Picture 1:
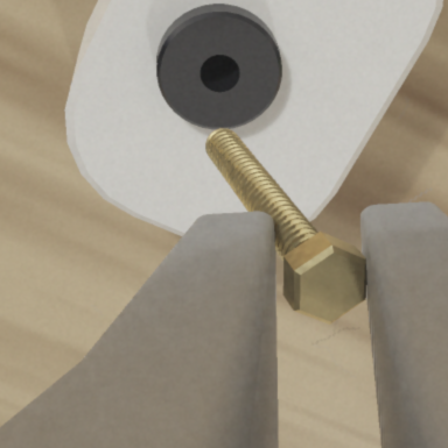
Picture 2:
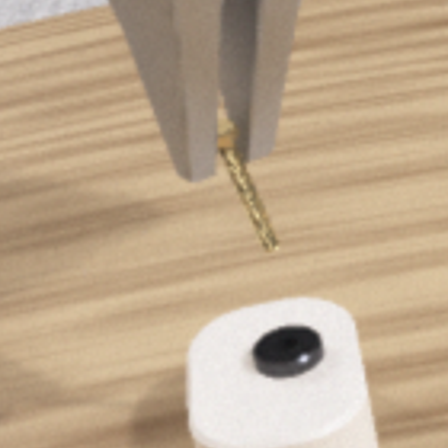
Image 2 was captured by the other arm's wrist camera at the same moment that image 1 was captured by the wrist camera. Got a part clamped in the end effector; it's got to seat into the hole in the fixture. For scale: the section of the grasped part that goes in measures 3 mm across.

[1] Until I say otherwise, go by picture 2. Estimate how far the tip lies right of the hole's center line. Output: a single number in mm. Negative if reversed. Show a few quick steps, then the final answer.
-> Tip at [272, 247], hole at [286, 343]
Gap along the axis ≈ 19.6 mm
Pushed straight in, it lands at [292, 344]
Its miss has a component of 5.8 px right
Scale that way ≈ 5.86 px/mm
Offset = 5.8 / 5.86 = 1.0 mm
Final answer: 1.0
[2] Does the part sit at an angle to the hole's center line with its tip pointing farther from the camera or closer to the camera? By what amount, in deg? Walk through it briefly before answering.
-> If it were straight, the part would be seen about 61° from end-on
It's seen about 53° from end-on
Its back end leans 61 - 53 = 8° closer to the camera, so its tip points farther from the camera
Final answer: Farther, 8°
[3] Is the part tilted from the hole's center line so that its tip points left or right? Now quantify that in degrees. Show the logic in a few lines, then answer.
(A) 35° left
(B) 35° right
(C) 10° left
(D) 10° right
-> Tip at [272, 247]
20 mm back along its center line: [230, 154]
If it were straight, that would be at [250, 138]
The difference has a component of 22.6 px left
At about 6.45 px/mm, that's 22.6 / 6.45 = 3.5 mm
Its back end leans asin(3.5 / 20) = 10° that way, so its tip points right
Final answer: D
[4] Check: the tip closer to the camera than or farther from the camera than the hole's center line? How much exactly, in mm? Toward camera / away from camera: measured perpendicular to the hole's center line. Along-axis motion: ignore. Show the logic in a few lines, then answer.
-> Picture 2: tip at [272, 247], hole at [286, 343]
Picture 1: tip at [222, 144], hole at [220, 73]
Let g be the gap along the axis, d the offset away from picture 2's camera, and s the offset to the right in picture 2
s ≈ 1.0 mm
In picture 2 it looks 16.0 mm out along the axis: 0.84 g + 0.55 d = 16.0
In picture 1 it looks 5.7 mm out along the axis: 0.35 g + 0.81 d - 0.47 s = 5.7
Solving: g = 19.6 mm, d = -0.9 mm
Final answer: Closer, 0.9 mm
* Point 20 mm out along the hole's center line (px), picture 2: [265, 243]
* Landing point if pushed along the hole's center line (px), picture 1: [213, 63]
